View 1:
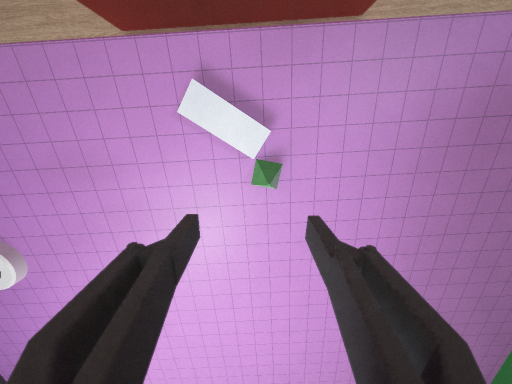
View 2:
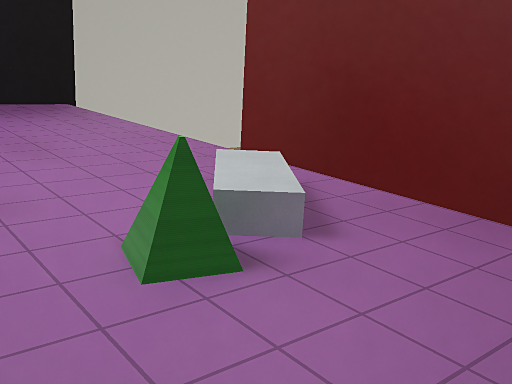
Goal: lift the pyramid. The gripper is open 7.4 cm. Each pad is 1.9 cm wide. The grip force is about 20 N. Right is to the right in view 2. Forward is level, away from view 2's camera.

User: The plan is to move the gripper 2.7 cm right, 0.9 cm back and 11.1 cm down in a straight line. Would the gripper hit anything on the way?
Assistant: No.
